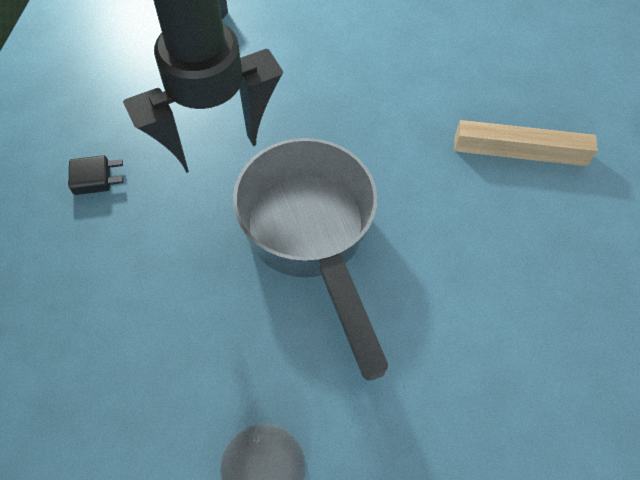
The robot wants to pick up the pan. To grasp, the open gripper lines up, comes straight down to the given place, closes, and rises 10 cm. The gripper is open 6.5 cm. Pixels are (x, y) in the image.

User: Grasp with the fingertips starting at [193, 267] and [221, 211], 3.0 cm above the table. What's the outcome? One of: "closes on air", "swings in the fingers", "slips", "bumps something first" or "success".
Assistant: closes on air
